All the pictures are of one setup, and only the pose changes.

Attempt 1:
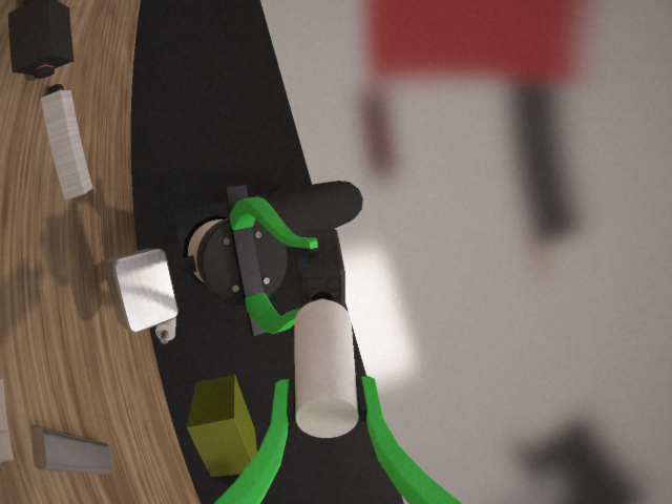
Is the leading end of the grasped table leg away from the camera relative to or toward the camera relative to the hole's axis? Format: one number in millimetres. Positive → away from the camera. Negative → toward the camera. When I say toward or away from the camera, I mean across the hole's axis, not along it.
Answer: 0.0
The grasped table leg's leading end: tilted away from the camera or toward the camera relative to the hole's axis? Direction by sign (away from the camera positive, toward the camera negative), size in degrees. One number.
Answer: 0
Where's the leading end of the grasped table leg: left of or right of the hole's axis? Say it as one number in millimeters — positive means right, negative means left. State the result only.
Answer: 0.0
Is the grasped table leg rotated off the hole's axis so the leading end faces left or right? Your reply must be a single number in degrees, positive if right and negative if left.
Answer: 0

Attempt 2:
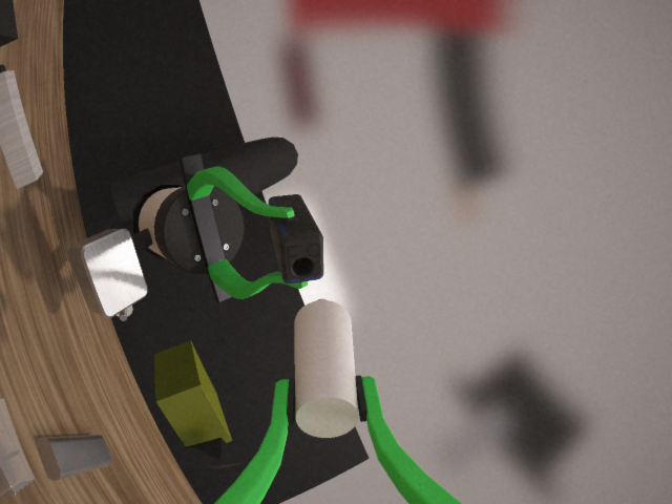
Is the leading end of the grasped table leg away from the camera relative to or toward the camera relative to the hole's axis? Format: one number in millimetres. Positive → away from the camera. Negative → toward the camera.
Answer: 6.9
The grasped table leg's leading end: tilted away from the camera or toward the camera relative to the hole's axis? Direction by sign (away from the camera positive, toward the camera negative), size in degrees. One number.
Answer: 12
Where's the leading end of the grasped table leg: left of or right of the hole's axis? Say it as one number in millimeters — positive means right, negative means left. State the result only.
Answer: 1.6
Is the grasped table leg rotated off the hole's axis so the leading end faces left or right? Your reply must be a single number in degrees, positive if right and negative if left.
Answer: 10

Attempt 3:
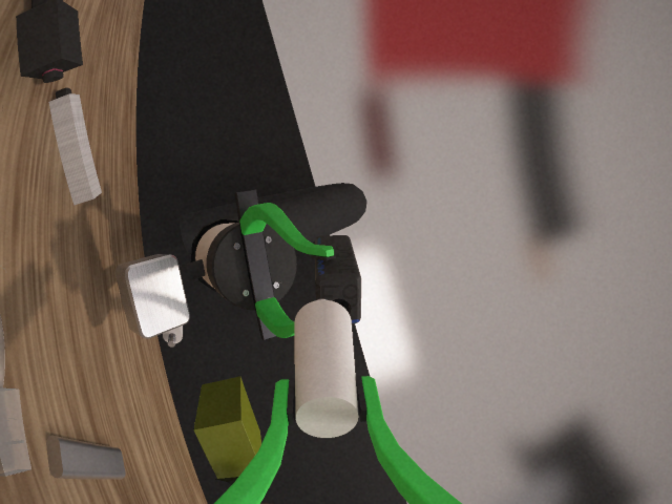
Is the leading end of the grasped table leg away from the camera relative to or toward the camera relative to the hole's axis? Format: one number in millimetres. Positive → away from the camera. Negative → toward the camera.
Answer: -4.5
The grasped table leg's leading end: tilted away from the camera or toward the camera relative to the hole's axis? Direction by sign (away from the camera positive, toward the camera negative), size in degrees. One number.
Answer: 0
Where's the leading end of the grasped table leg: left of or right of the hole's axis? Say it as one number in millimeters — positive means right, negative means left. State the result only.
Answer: -6.7
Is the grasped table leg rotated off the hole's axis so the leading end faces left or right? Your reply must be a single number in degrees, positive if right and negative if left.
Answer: 0

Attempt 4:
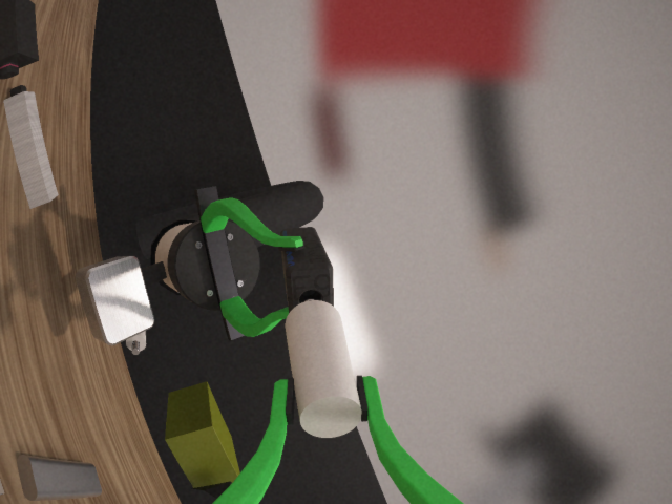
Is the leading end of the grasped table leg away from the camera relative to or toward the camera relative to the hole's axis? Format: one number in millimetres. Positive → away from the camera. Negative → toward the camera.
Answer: 1.3
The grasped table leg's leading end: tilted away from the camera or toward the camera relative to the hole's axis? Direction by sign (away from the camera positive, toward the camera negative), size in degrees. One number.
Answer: 0
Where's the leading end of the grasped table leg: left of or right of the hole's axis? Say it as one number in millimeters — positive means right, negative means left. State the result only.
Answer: -0.8
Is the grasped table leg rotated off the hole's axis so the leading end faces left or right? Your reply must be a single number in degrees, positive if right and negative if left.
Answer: 2

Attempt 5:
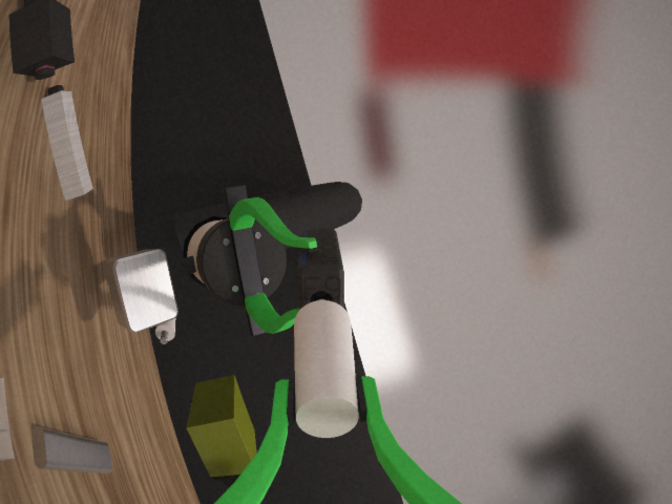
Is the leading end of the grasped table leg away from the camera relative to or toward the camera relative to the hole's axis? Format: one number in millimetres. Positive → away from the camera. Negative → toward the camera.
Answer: 0.1
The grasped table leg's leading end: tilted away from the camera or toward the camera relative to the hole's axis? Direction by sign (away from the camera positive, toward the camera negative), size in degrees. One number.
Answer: 0
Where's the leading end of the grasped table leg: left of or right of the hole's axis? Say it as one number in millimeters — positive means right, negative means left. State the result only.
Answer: 0.2
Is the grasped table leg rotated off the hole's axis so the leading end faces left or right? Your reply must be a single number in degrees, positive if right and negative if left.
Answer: 0

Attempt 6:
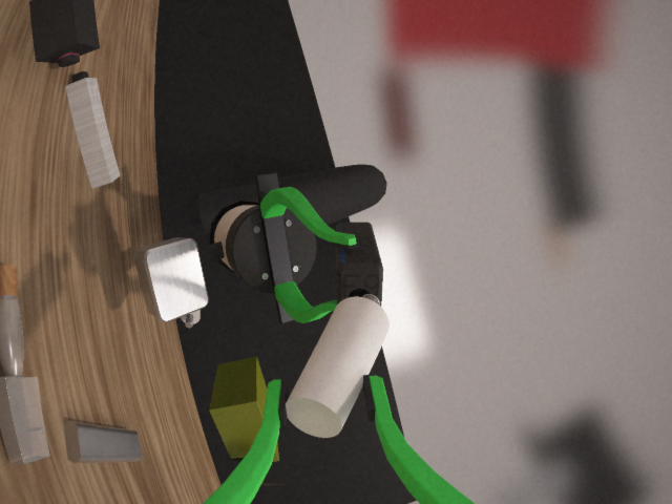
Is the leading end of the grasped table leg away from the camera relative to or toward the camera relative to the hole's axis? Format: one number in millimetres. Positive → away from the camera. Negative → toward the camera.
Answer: -3.1
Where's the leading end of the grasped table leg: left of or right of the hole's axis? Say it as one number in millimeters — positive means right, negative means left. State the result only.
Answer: 4.3
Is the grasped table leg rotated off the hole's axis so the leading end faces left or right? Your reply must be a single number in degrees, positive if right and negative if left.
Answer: 19

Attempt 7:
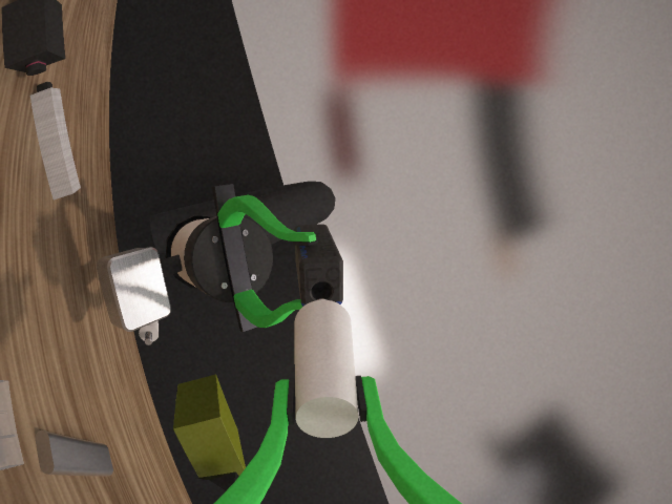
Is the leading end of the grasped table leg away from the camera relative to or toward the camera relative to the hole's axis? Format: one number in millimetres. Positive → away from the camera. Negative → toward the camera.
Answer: -0.6
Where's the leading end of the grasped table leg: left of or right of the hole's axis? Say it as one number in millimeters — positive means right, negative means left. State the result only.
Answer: -1.4
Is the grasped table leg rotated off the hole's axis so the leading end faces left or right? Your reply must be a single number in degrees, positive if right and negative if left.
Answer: 6

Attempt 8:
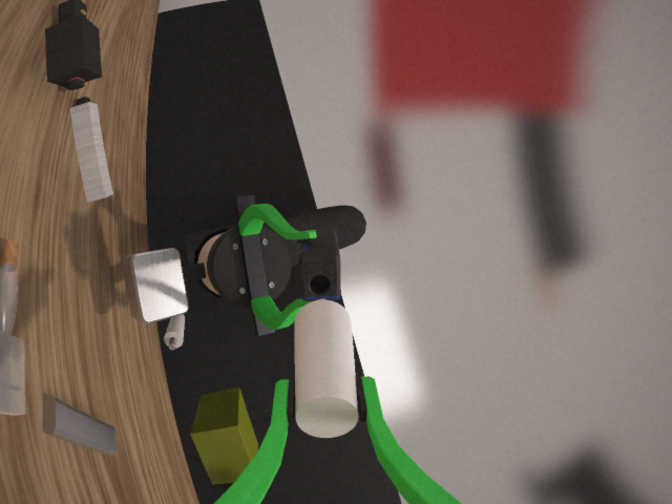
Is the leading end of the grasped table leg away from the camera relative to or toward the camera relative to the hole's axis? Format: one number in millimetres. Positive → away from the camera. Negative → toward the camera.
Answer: 0.8
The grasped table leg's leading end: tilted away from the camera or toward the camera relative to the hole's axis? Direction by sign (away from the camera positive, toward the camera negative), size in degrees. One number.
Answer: -5
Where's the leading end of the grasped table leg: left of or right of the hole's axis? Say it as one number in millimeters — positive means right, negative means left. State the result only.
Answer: 1.2
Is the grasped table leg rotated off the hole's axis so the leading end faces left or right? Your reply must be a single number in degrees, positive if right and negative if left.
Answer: -1
